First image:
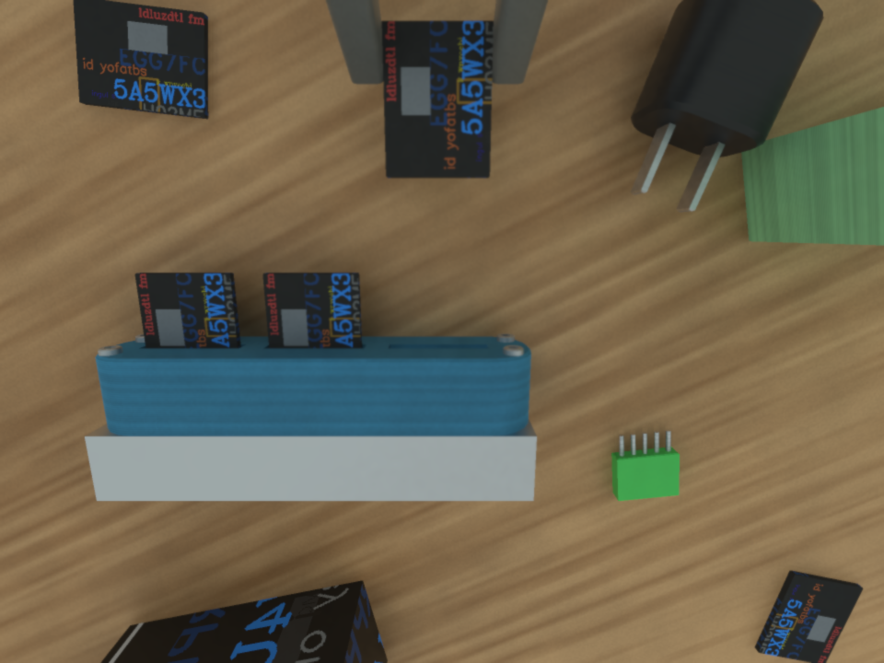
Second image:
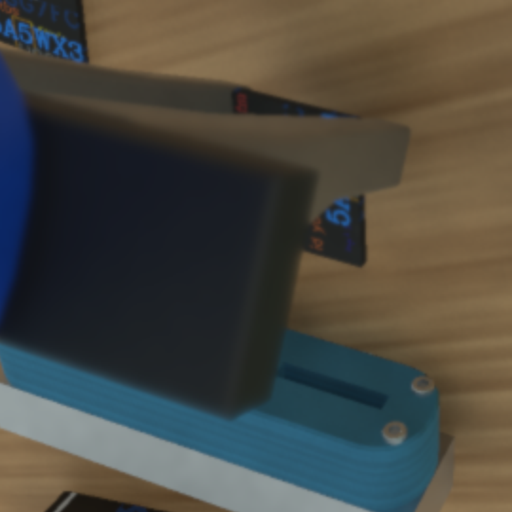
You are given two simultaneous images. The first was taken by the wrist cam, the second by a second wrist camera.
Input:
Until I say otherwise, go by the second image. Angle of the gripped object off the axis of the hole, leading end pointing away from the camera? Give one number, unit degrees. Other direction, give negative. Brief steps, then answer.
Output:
Leading end at (307, 249)
30 mm back along its center line: (296, 113)
If it were straight, that would be at (296, 113)
The difference has a component of 0.0 px away from the camera
At about 2.95 px/mm, that's 0.0 / 2.95 = 0.0 mm
Its back end leans asin(0.0 / 30) = 0° that way
Answer: 0
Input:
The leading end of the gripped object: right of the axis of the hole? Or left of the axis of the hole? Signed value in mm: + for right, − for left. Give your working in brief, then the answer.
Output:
Leading end at (307, 249), hole at (331, 385)
Gap along the axis ≈ 41.8 mm
Pushed straight in, it lands at (319, 401)
Its miss has a component of 13.0 px left
Scale that way ≈ 4.82 px/mm
Offset = 13.0 / 4.82 = 2.7 mm
Answer: -2.7
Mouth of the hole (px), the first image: (438, 346)
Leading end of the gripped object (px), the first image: (437, 177)
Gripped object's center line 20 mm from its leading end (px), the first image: (437, 83)
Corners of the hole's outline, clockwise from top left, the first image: (389, 344), (486, 344), (488, 348), (388, 348)
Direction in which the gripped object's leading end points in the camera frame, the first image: [0.00, 0.98, 0.22]
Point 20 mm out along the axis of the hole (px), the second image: (326, 317)
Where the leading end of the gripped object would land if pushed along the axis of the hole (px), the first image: (438, 351)
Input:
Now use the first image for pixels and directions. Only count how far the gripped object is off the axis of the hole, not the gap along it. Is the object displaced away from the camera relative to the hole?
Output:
No
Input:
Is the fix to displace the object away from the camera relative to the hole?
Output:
Yes
